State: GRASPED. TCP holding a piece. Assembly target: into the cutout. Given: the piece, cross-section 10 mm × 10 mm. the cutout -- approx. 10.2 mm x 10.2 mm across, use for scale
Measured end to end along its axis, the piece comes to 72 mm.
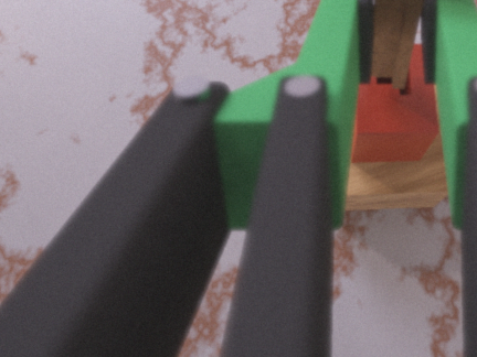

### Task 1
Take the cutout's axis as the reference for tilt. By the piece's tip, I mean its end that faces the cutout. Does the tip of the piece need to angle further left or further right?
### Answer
Further left
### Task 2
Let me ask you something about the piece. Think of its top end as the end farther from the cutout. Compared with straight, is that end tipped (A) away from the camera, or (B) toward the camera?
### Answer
A
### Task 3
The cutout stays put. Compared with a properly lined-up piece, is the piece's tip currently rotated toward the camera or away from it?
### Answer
The tip is rotated 1.8° toward the camera.
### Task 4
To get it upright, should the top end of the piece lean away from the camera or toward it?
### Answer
toward
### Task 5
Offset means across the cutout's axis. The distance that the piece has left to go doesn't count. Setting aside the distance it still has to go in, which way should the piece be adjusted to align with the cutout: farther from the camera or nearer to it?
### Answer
Farther
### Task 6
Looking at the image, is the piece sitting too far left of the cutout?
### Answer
Yes
